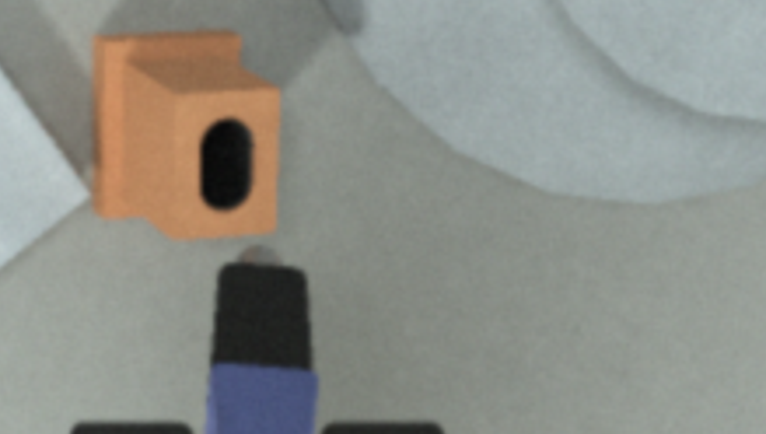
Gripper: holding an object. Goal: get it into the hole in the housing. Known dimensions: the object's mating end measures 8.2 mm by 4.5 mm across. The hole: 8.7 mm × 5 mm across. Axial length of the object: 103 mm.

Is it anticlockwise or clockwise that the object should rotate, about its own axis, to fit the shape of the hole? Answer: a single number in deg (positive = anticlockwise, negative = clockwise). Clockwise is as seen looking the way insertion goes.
3
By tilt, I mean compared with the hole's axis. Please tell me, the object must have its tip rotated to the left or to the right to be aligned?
To the left.
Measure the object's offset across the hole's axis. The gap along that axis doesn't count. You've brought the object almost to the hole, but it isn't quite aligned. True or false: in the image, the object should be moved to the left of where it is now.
False
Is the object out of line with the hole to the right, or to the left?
left
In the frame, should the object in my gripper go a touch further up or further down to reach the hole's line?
up
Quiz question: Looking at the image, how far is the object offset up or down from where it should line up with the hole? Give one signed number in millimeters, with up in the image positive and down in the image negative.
-4.6 mm
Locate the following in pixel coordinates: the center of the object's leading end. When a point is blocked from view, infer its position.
(257, 288)
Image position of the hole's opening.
(226, 164)
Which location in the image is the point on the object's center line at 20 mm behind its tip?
(257, 357)
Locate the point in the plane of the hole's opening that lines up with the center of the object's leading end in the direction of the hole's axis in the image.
(164, 216)
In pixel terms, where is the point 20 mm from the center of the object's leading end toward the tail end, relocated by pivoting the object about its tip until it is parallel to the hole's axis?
(345, 356)
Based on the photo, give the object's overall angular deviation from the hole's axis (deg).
21
